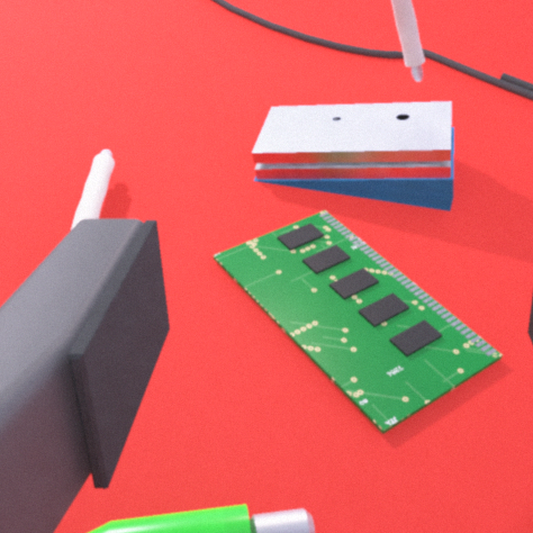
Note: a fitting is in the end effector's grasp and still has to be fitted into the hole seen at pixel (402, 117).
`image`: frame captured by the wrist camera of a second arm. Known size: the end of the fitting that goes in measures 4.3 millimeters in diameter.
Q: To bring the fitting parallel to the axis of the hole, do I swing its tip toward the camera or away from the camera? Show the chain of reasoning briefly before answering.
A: Tip at x=419, y=80
20 mm back along its center line: x=407, y=30
If it were straight, that would be at x=417, y=29
The difference has a component of 1.4 px away from the camera
At about 1.04 px/mm, that's 1.4 / 1.04 = 1.3 mm
Its back end leans asin(1.3 / 20) = 4° that way, so its tip points toward the camera
=> Away
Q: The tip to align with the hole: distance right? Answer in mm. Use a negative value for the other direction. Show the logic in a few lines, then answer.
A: Tip at x=419, y=80, hole at x=402, y=117
Gap along the axis ≈ 11.1 mm
Pushed straight in, it lands at x=419, y=106
Its miss has a component of 17.3 px right
Scale that way ≈ 2.63 px/mm
Offset = 17.3 / 2.63 = 6.6 mm
=> -6.6
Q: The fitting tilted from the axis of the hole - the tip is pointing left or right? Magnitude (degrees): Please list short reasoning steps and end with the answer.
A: Tip at x=419, y=80
20 mm back along its center line: x=407, y=30
If it were straight, that would be at x=417, y=29
The difference has a component of 9.8 px left
At about 2.77 px/mm, that's 9.8 / 2.77 = 3.5 mm
Its back end leans asin(3.5 / 20) = 10° that way, so its tip points right
=> Right, 10°
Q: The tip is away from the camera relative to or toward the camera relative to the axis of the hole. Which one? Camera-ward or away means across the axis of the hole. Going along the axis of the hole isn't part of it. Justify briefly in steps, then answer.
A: Tip at x=419, y=80, hole at x=402, y=117
Gap along the axis ≈ 11.1 mm
Pushed straight in, it lands at x=419, y=106
Its miss has a component of 9.3 px away from the camera
Scale that way ≈ 1.22 px/mm
Offset = 9.3 / 1.22 = 7.6 mm
=> Away
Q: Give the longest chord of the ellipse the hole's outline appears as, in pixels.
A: 13 px
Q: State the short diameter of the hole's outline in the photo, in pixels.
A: 6 px
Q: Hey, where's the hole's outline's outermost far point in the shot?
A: x=402, y=114
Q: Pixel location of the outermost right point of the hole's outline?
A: x=409, y=116
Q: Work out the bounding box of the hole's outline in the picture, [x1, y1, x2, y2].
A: [396, 114, 409, 120]
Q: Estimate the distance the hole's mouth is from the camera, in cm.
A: 28.6 cm
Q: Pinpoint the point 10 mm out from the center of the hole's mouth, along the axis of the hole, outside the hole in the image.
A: x=401, y=93
